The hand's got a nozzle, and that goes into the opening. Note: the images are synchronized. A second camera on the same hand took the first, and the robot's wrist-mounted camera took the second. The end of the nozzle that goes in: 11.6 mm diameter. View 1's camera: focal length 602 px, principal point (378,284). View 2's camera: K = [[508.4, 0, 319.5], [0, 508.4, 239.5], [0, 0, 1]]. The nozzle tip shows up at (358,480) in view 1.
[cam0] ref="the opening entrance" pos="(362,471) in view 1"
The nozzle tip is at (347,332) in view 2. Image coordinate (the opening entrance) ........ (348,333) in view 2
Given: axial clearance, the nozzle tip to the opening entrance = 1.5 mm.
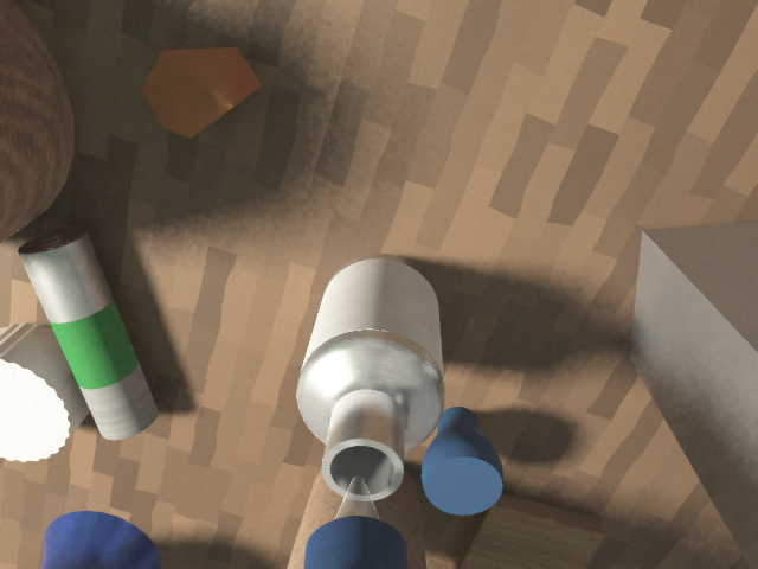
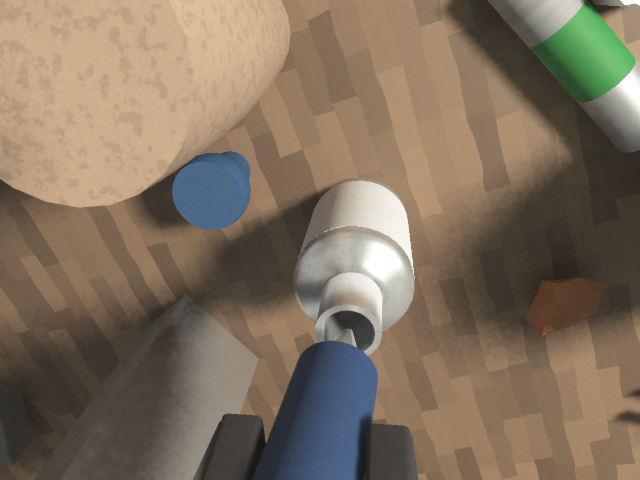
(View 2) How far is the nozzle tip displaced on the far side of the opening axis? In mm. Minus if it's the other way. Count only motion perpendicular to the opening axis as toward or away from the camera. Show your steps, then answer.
View 2: tip at (347,332), opening at (348,333)
View 1: tip at (358,480), opening at (362,471)
Let g be the gap along the axis, d the offset away from view 2's camera, and s the offset to the right in view 2
s ≈ -0.1 mm
In view 2 it looks -0.2 mm out along the axis: 0.58 g + 0.81 d = -0.2
In view 1 it looks 1.8 mm out along the axis: 0.69 g - 0.59 d - 0.43 s = 1.8
Solving: g = 1.4 mm, d = -1.3 mm
Answer: -1.3
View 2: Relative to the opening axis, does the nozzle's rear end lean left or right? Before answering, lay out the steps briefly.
Tip at (347,332)
30 mm back along its center line: (324,422)
If it were straight, that would be at (338,424)
The difference has a component of 14.2 px left
At about 5.25 px/mm, that's 14.2 / 5.25 = 2.7 mm
Its rear end leans asin(2.7 / 30) = 5° that way, so its tip points right
Answer: Left
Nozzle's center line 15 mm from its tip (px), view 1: (356,545)
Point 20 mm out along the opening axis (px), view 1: (353,554)
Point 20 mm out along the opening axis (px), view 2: (342,388)
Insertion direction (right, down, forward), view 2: [0.11, -0.42, 0.90]
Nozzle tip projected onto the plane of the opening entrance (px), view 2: (348,328)
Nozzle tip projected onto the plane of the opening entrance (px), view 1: (358,474)
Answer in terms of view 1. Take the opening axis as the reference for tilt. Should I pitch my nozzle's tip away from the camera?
Yes.
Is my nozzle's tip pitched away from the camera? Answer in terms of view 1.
No.
